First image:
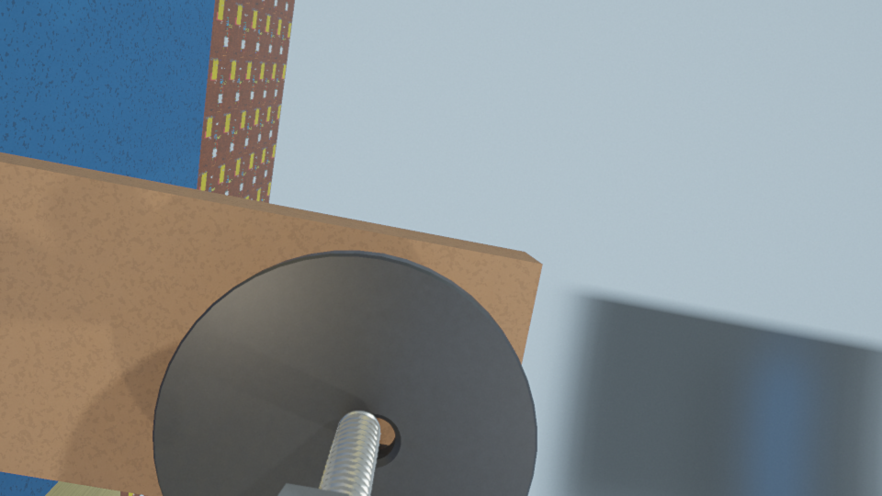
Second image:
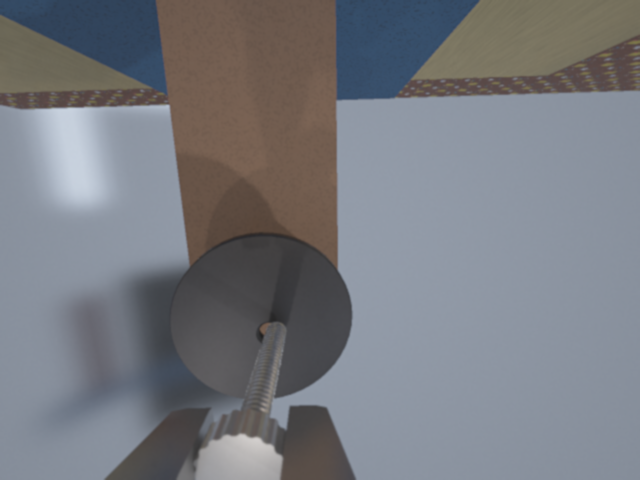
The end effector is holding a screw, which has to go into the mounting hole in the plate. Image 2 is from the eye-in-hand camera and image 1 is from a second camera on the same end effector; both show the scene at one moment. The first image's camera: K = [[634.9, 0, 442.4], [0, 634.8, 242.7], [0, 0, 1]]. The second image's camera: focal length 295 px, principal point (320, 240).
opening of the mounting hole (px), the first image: (372, 441)
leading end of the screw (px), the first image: (359, 429)
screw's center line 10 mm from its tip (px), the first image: (349, 471)
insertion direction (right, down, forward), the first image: [-0.03, -0.10, 0.99]
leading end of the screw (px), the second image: (276, 330)
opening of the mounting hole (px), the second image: (269, 333)
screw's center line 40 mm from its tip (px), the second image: (243, 458)
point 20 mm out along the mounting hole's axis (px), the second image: (266, 377)
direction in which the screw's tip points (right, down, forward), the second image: [-0.01, -0.22, 0.98]
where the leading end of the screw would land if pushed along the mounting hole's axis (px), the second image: (276, 326)
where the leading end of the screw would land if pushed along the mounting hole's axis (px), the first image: (361, 422)

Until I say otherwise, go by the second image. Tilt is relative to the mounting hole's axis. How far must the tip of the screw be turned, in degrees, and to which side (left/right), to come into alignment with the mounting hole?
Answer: 7 degrees, left

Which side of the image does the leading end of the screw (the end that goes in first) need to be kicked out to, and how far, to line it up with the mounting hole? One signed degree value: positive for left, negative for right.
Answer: 7°

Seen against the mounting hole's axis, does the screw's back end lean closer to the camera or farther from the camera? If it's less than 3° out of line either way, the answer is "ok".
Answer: ok

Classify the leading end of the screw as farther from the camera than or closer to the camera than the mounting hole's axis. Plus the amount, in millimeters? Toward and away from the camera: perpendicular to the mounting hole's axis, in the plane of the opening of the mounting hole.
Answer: closer, 2.3 mm

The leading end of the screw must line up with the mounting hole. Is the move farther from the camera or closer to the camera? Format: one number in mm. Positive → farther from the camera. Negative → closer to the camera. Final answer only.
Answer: 2.3

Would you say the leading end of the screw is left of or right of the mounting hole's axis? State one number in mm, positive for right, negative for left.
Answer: 2.1

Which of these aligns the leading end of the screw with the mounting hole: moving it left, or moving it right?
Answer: left
